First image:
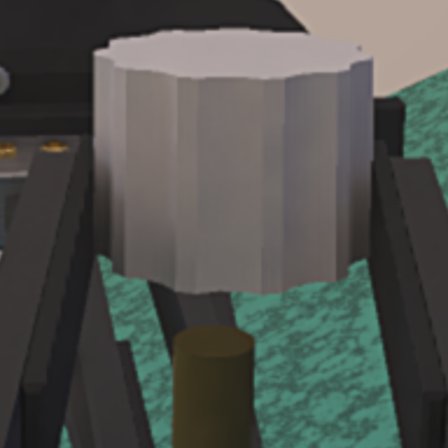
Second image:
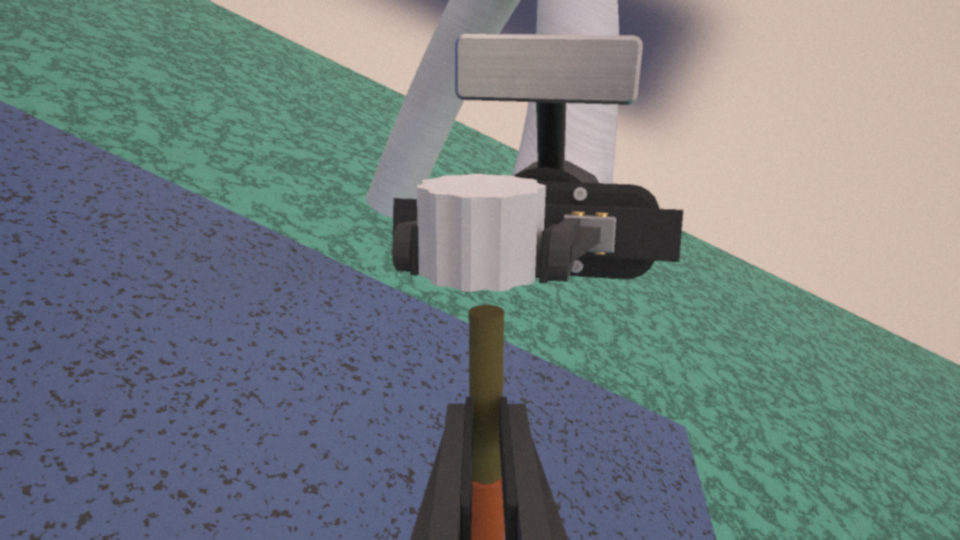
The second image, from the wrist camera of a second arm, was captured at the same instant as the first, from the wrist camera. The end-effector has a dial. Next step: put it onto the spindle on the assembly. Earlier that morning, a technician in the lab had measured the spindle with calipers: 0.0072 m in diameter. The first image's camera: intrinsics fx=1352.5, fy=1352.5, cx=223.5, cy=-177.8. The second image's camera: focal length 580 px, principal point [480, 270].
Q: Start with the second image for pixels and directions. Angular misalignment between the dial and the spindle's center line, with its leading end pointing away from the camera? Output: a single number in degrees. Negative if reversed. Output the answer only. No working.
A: 0
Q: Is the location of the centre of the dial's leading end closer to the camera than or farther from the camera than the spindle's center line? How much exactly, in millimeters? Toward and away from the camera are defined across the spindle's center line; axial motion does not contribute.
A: farther, 0.7 mm
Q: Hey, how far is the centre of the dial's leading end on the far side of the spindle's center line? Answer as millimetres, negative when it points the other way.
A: 0.7
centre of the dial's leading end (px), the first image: [231, 245]
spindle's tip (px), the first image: [214, 340]
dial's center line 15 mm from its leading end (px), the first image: [233, 74]
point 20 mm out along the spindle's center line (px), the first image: [218, 113]
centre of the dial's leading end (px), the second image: [480, 270]
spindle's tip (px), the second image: [486, 311]
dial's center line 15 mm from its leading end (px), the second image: [481, 195]
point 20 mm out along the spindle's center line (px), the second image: [486, 214]
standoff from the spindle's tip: 8.5 mm
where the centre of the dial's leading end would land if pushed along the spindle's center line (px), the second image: [480, 310]
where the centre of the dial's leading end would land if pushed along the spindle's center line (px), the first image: [230, 343]
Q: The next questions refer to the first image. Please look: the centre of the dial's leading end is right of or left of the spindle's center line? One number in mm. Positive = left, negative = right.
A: -1.4
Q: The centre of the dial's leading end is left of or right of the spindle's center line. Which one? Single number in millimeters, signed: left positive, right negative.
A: -1.4
